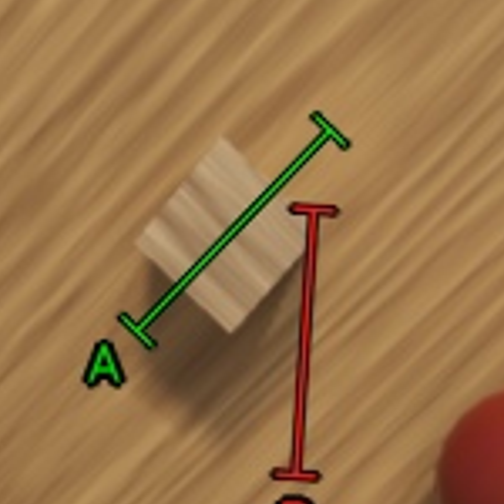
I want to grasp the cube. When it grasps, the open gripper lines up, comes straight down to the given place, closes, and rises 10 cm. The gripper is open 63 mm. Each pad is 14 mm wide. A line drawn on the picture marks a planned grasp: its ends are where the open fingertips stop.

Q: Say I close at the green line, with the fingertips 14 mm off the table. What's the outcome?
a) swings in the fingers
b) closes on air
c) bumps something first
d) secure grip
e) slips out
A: d
